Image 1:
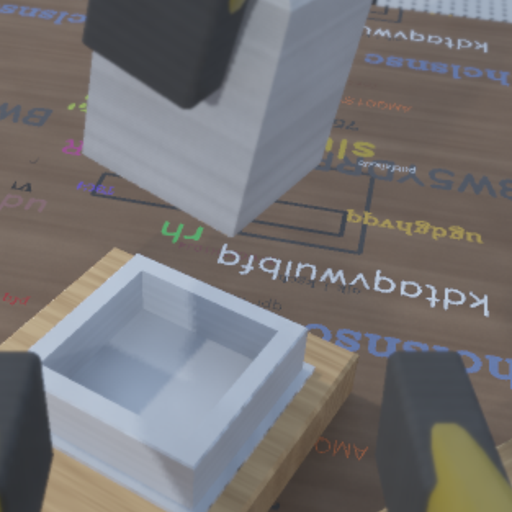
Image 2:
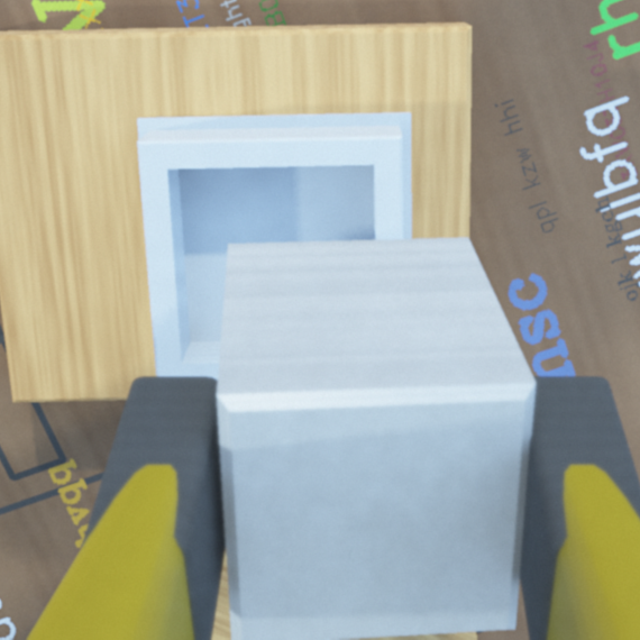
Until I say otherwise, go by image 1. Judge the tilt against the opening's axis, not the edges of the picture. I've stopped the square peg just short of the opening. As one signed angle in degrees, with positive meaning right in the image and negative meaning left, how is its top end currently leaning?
9°
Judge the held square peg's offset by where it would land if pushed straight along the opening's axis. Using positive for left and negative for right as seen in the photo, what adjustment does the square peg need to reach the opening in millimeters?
+7 mm
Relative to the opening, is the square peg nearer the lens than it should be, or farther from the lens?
Farther
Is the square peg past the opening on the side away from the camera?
Yes
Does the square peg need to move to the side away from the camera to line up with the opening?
No
